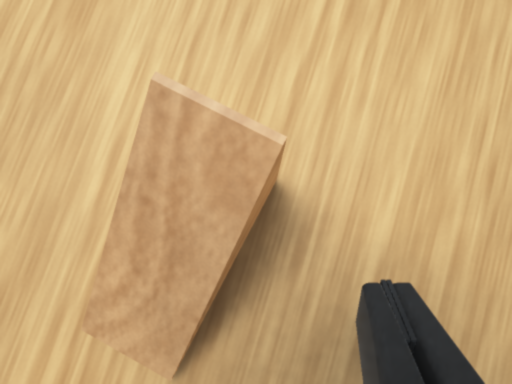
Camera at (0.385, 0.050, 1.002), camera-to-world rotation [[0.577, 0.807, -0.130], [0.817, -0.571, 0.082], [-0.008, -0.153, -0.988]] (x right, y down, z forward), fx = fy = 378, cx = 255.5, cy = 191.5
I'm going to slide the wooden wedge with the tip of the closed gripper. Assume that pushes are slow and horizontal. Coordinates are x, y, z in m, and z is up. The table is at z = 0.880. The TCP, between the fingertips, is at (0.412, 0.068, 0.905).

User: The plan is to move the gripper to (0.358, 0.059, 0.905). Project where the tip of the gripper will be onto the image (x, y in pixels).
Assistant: (229, 144)

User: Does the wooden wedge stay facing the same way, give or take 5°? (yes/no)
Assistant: no
